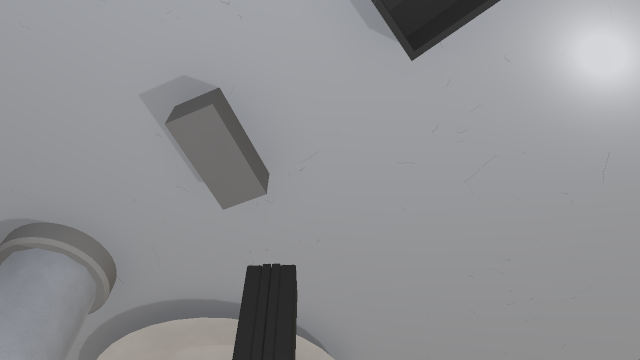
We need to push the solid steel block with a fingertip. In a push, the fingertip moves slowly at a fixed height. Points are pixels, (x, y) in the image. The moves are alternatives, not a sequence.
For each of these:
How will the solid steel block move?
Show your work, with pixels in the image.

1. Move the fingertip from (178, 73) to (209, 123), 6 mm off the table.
Center of mass: (221, 150)
The line of the push goes through the center of mass.
That leaves almost no lever to turn it.
Answer: It slides along with almost no turn.

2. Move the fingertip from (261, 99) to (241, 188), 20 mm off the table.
Center of mass: (221, 150)
Looking along the push, its line passes 18 mm left of the center of mass.
Pushing on the left turns it clockwise.
Answer: It slides, and turns clockwise by about 25° (seen from above).

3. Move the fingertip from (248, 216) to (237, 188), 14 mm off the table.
Center of mass: (221, 150)
Looking along the push, its line passes 1 mm right of the center of mass.
That leaves almost no lever to turn it.
Answer: It slides along with almost no turn.

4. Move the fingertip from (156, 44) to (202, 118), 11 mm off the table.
Center of mass: (221, 150)
The line of the push goes through the center of mass.
That leaves almost no lever to turn it.
Answer: It slides along with almost no turn.

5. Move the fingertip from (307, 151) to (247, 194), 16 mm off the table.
Center of mass: (221, 150)
Looking along the push, its line passes 36 mm left of the center of mass.
Pushing on the left turns it clockwise.
Answer: It slides, and turns clockwise by about 25° (seen from above).
